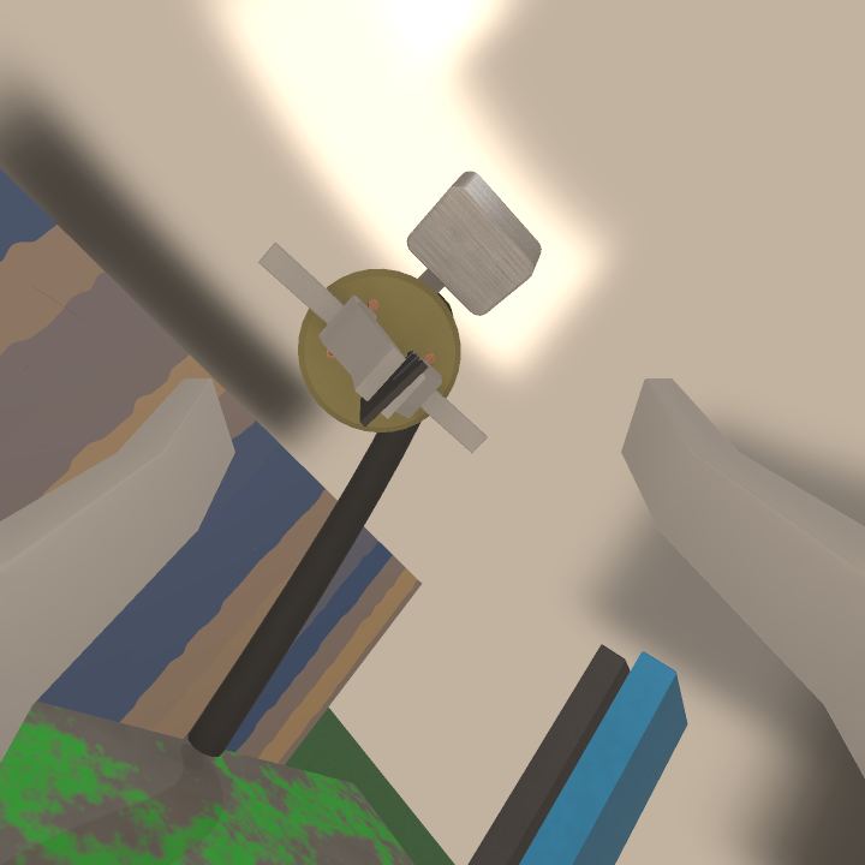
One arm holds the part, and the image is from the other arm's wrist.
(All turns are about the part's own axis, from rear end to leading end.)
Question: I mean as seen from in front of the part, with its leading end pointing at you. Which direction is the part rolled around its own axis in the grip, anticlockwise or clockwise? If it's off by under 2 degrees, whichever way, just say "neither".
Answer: clockwise

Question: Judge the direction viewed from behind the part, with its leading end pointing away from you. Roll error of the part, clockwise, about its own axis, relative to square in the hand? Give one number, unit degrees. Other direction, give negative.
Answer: -4

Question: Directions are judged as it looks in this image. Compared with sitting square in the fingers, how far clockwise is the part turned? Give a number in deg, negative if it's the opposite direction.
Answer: +4

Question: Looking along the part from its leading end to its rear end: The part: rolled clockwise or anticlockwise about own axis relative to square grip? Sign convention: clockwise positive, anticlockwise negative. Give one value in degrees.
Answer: +4
